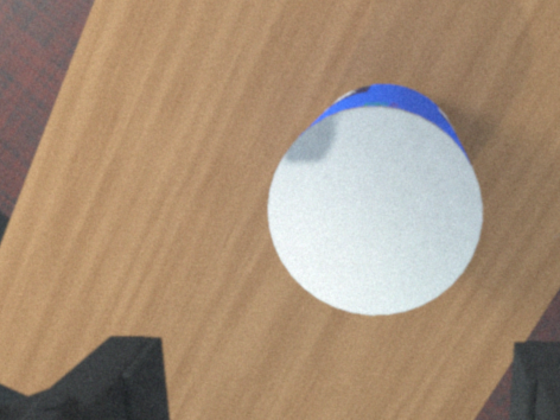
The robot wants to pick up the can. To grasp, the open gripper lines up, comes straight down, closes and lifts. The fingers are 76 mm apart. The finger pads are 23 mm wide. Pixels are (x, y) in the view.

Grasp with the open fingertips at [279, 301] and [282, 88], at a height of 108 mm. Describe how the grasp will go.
It slips out as the fingers close.
